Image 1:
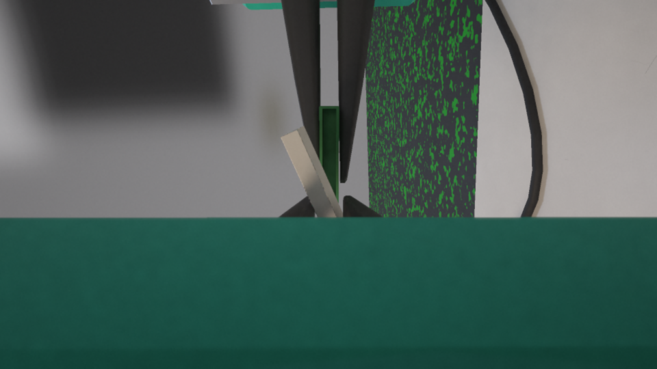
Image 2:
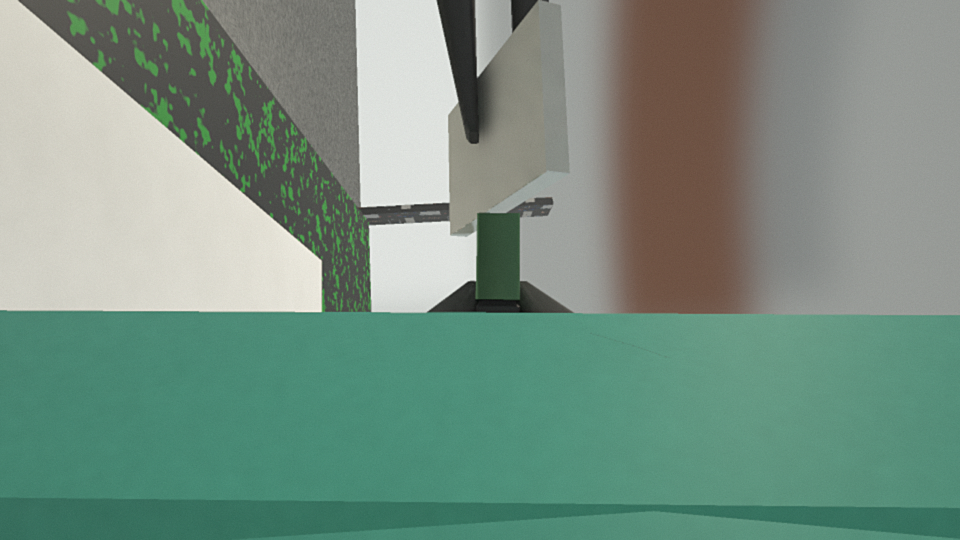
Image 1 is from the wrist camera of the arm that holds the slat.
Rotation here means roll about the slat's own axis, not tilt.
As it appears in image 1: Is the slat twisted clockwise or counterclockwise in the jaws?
Counterclockwise
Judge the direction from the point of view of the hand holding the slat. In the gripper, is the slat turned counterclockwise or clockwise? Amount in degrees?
24° counterclockwise
